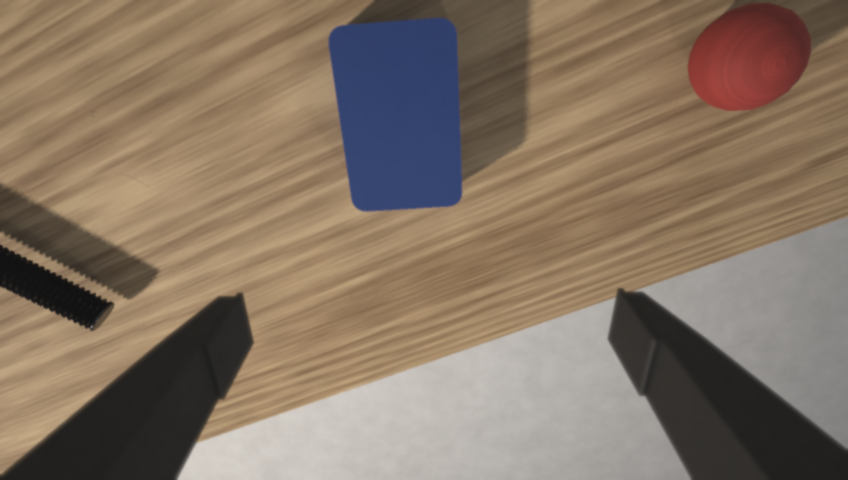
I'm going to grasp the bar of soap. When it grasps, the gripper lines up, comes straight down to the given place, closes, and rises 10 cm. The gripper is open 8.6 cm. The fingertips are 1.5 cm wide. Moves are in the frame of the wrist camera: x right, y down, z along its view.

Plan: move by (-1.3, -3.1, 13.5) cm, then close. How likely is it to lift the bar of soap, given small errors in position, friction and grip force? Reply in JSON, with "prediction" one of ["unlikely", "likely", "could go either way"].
{"prediction": "unlikely"}

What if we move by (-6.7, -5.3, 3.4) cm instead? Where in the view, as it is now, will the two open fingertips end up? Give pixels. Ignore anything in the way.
(75, 128) and (351, 124)

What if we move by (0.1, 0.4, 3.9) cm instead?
(297, 310) and (564, 307)

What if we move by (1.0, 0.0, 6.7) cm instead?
(341, 288) and (566, 285)

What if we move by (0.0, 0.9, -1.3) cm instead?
(224, 371) and (638, 367)

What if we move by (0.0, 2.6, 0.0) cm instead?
(249, 428) and (611, 425)

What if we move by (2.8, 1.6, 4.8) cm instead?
(384, 341) and (636, 339)

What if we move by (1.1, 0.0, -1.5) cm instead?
(274, 329) and (694, 325)

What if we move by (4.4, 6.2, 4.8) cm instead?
(431, 475) and (683, 473)
